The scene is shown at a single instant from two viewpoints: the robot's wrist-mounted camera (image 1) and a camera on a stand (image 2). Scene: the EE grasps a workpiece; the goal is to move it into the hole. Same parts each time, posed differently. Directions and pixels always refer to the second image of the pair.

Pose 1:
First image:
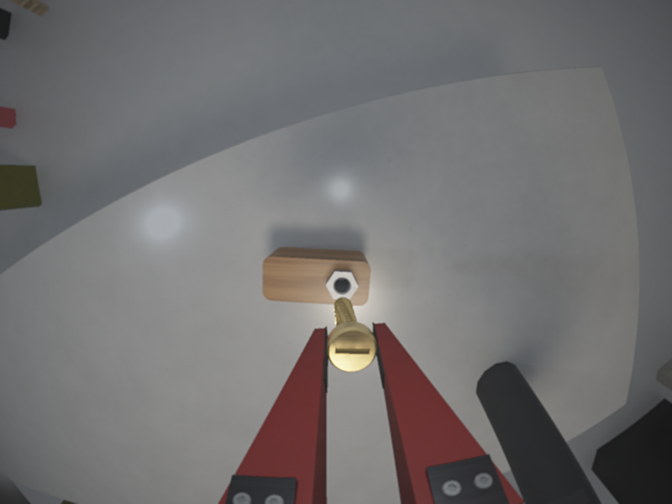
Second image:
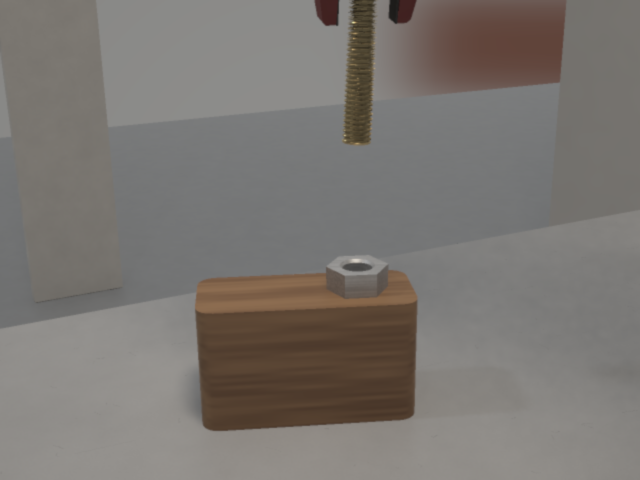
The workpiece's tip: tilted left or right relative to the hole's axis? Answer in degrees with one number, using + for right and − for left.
-2.7

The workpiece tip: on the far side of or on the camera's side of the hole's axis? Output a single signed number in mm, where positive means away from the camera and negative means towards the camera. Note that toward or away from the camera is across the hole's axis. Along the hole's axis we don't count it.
+1.5

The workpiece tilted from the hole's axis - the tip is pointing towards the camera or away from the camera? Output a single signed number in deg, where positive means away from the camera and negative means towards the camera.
-1.9

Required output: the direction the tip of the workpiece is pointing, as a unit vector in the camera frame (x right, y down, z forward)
[-0.04, 0.95, 0.30]

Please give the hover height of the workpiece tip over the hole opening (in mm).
51.7 mm

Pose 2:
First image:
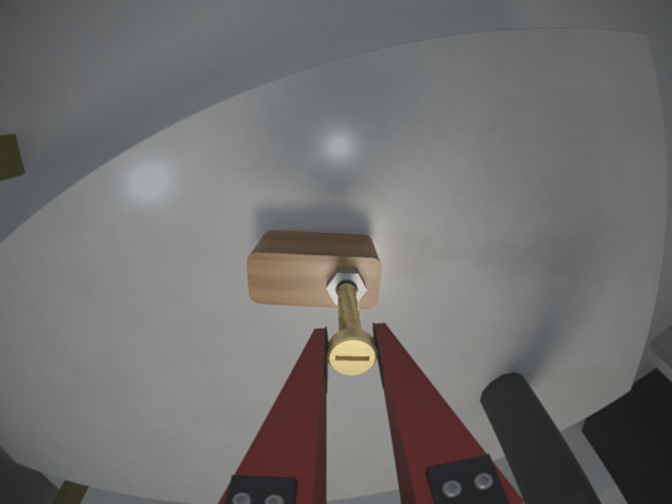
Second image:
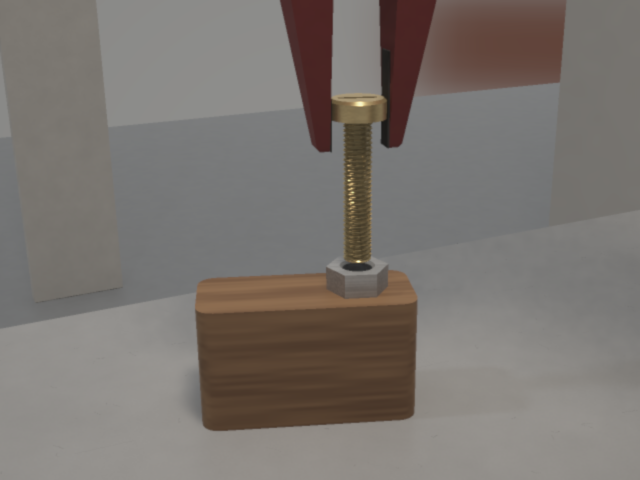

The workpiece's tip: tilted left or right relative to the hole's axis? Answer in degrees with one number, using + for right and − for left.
0.0

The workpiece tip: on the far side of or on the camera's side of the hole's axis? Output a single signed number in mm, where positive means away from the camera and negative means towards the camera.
0.0

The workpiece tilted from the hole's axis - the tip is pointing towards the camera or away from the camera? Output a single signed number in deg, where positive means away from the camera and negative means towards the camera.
0.0

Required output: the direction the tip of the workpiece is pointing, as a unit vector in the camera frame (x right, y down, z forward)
[0.01, 0.95, 0.33]

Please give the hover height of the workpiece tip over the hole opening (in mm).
2.9 mm

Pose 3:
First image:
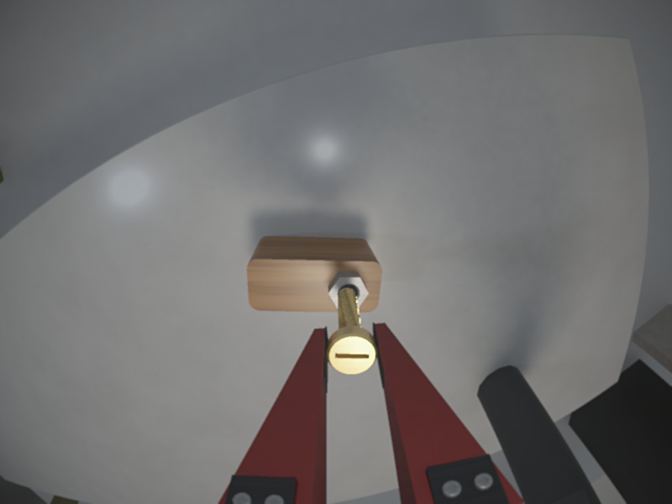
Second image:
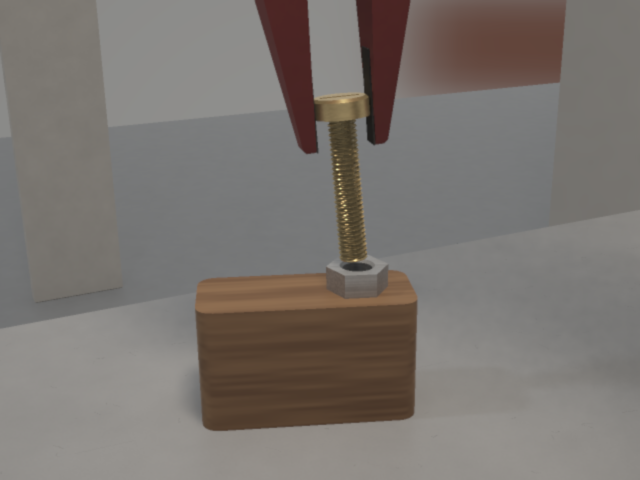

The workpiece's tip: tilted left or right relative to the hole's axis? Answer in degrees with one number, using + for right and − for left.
+4.8

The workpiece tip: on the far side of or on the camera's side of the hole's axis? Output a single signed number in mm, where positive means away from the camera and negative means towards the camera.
-0.4

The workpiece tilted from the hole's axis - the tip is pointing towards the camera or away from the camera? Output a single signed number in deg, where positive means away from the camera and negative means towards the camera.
-2.5

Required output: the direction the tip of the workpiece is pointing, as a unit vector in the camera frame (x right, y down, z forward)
[0.09, 0.96, 0.28]

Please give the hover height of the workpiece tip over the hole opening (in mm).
3.2 mm

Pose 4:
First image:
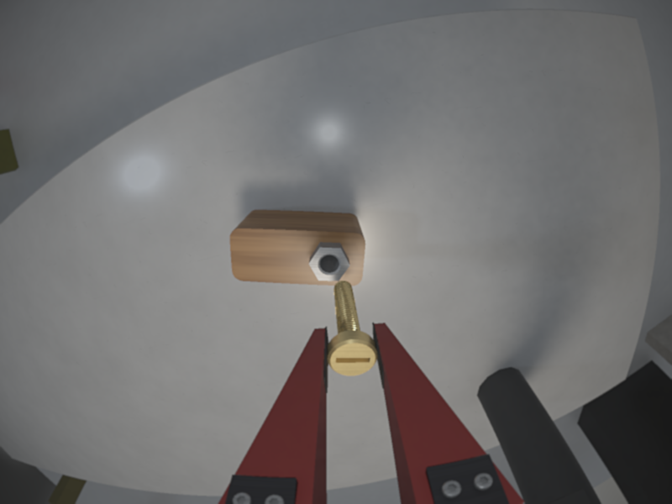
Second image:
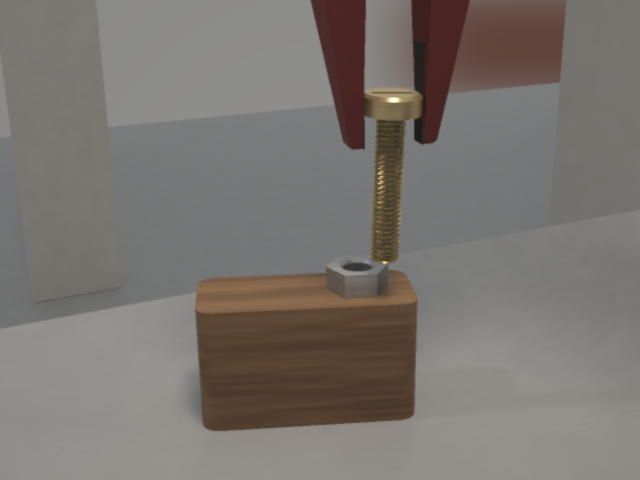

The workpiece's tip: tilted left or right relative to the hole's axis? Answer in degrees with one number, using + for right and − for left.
-1.9

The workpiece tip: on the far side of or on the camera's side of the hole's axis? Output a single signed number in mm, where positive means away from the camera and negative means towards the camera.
-11.2

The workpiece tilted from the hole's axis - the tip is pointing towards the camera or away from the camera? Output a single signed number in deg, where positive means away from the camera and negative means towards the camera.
+1.6

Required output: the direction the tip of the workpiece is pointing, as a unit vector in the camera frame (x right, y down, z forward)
[-0.02, 0.94, 0.35]

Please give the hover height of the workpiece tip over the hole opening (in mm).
7.0 mm

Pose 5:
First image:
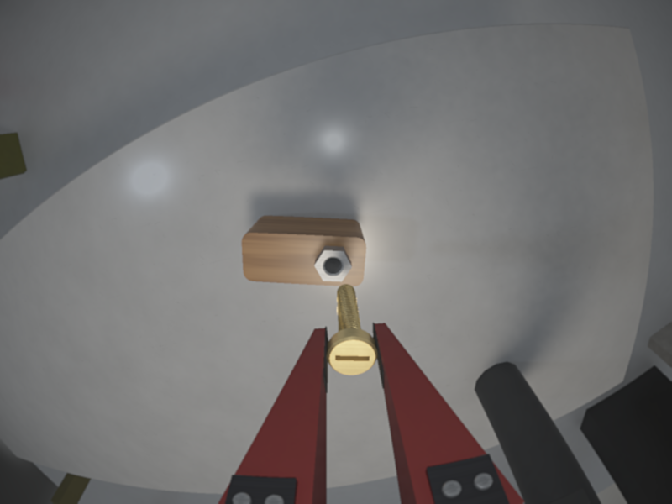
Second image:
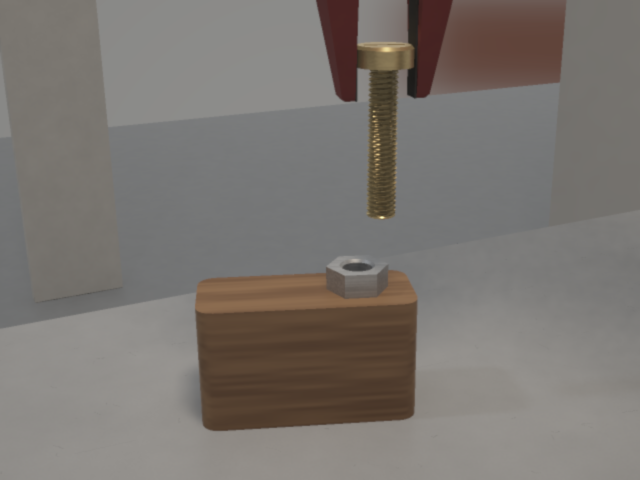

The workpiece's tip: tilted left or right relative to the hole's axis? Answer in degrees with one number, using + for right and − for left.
-0.4

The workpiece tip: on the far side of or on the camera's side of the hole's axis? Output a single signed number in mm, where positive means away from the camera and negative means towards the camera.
-6.0

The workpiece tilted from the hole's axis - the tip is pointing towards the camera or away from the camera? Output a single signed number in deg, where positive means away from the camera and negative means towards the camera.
-0.3

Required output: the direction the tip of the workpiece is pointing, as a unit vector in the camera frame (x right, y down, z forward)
[0.00, 0.95, 0.32]

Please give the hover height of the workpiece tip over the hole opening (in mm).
23.7 mm

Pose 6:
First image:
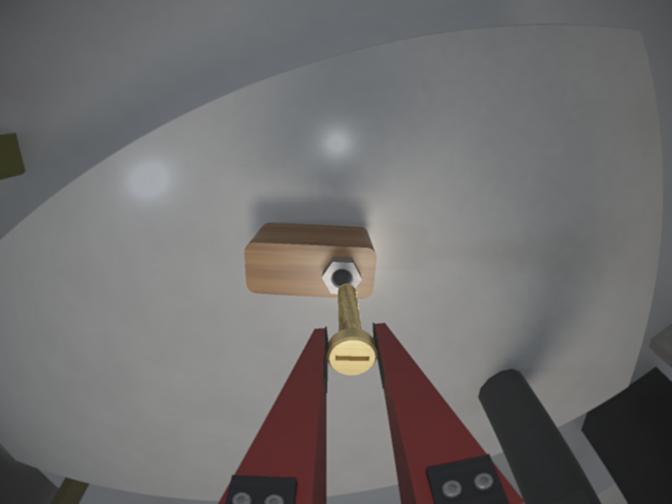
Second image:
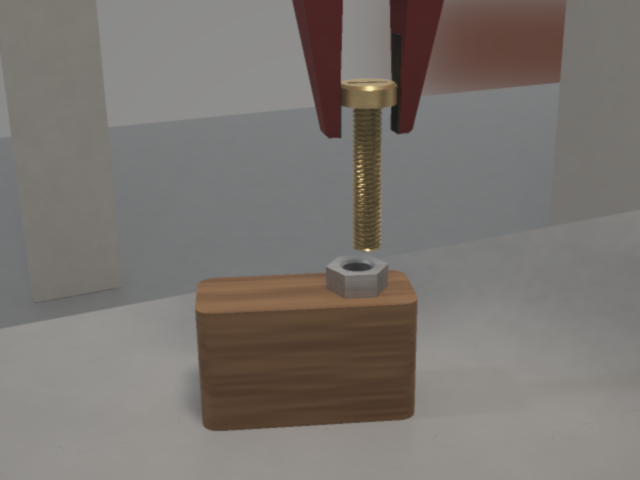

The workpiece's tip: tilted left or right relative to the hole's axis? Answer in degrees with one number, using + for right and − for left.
0.0

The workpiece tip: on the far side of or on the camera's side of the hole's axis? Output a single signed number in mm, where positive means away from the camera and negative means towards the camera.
-4.1

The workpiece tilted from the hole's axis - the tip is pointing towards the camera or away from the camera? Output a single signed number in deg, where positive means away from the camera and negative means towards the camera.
0.0

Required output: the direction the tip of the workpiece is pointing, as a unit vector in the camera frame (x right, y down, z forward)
[0.01, 0.95, 0.33]

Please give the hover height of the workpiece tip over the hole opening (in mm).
9.4 mm
